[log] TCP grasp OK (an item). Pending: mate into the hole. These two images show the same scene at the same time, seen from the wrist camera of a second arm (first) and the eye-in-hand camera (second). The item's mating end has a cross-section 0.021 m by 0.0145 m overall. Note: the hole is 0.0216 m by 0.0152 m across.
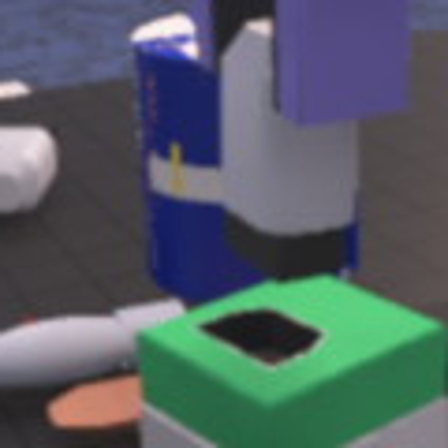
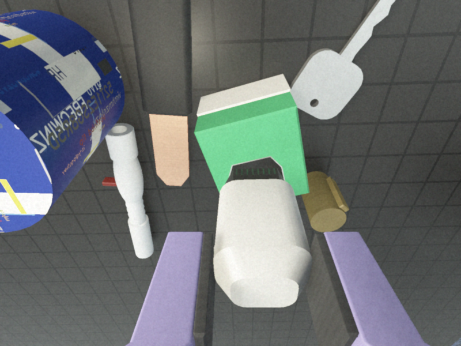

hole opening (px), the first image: (264,333)
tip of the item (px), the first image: (288,259)
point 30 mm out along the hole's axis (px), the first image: (256,171)
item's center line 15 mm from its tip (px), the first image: (288,176)
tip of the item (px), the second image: (255,185)
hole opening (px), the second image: (255,176)
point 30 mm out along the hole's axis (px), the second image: (262,234)
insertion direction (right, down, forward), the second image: [0.00, -0.60, 0.80]
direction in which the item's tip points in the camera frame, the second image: [0.02, -0.56, 0.83]
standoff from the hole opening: 12 mm
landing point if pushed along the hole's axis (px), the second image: (252,164)
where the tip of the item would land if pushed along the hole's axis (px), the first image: (290,323)

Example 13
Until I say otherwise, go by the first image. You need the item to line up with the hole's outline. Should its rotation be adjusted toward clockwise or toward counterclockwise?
It should be adjusted toward counterclockwise.

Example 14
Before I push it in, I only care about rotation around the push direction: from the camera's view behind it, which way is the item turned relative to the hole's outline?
Clockwise

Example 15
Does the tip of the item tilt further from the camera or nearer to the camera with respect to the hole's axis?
nearer

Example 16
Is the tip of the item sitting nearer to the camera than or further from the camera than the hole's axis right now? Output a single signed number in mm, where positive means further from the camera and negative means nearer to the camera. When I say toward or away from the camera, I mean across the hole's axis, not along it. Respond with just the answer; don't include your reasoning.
4

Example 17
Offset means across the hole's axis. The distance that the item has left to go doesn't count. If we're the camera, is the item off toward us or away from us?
away from us

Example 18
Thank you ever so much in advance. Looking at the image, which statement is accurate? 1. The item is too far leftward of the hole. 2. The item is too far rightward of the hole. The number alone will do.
2

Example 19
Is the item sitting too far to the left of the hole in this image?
No
